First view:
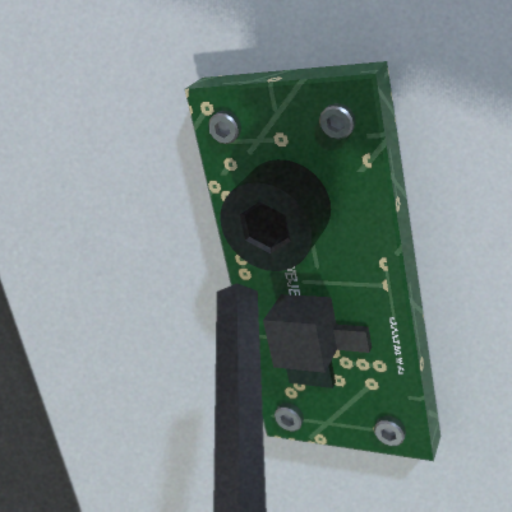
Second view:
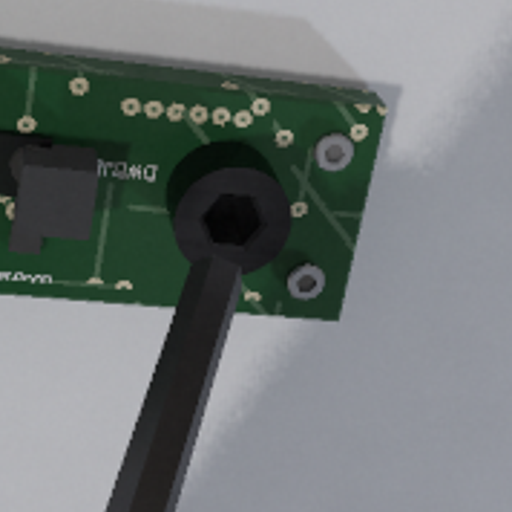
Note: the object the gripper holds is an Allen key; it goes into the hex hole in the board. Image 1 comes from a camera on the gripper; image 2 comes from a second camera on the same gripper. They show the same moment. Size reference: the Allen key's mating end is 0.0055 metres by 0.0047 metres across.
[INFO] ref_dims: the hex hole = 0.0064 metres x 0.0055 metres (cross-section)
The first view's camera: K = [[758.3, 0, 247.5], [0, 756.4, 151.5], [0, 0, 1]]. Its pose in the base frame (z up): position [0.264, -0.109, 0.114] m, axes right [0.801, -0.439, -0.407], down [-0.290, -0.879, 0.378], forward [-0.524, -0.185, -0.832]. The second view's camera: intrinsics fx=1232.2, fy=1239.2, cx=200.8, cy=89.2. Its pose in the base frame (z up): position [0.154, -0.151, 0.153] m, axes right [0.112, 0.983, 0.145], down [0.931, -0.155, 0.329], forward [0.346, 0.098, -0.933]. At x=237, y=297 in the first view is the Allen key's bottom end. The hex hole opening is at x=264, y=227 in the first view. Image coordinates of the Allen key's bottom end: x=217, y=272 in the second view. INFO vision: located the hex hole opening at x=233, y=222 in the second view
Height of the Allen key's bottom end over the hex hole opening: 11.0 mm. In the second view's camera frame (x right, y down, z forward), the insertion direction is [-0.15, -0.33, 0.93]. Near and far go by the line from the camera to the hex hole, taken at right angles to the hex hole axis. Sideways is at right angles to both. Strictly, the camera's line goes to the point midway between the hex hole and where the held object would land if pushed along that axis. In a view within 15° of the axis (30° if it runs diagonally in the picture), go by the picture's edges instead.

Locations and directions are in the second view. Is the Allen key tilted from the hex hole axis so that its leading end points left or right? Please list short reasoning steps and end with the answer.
Leading end at x=217, y=272
20 mm back along its center line: x=163, y=439
If it were straight, that would be at x=256, y=387
The difference has a component of 107.3 px left
At about 12.07 px/mm, that's 107.3 / 12.07 = 8.9 mm
Its rear end leans asin(8.9 / 20) = 26° that way, so its leading end points right
=> right

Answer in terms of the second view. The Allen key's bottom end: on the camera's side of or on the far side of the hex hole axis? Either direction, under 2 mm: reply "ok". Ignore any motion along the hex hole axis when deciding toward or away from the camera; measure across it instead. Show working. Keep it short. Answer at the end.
The second view: leading end at x=217, y=272, hex hole at x=233, y=222
The first view: leading end at x=237, y=297, hex hole at x=264, y=227
Let g be the gap along the axis, d the offset away from the second view's camera, and s the offset to the right in the second view
s ≈ -3.2 mm
In the second view it looks 3.9 mm out along the axis: 0.46 g + 0.89 d + 0.02 s = 3.9
In the first view it looks 8.3 mm out along the axis: 0.6 g - 0.77 d - 0.22 s = 8.3
Solving: g = 11.0 mm, d = -1.3 mm
=> ok

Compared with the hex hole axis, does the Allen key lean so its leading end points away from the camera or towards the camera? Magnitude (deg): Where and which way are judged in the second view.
towards, 11 deg

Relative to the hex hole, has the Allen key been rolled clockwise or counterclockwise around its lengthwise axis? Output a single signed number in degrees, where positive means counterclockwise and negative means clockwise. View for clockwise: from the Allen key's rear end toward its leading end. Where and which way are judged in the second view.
-15
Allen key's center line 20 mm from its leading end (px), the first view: x=239, y=455
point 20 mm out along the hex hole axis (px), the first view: x=191, y=315
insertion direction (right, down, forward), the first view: [0.41, -0.38, 0.83]
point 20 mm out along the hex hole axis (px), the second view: x=270, y=318
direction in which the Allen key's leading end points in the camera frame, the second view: [0.24, -0.59, 0.77]
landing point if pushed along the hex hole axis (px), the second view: x=201, y=223
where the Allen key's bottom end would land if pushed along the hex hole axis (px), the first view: x=272, y=251
